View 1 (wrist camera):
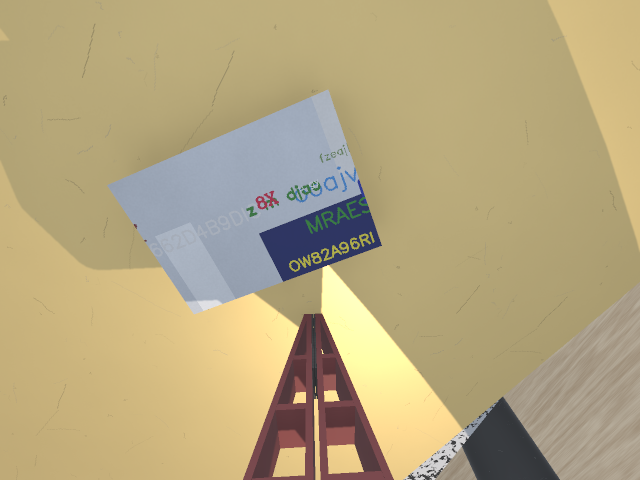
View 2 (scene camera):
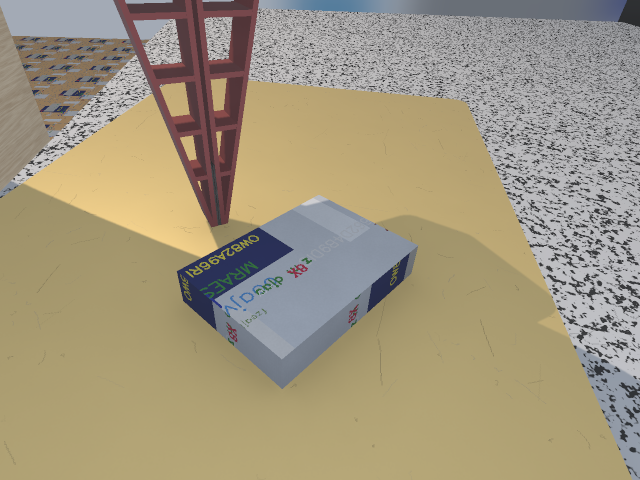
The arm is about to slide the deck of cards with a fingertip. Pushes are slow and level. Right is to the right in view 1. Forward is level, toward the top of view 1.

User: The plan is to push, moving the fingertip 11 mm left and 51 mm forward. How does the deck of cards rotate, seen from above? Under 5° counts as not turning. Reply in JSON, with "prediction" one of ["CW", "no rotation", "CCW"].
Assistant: {"prediction": "CCW"}

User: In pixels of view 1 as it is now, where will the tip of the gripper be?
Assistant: [288, 234]

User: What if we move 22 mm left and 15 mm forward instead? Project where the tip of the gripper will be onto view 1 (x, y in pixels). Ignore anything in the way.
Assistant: [267, 303]

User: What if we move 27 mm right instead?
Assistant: [367, 326]
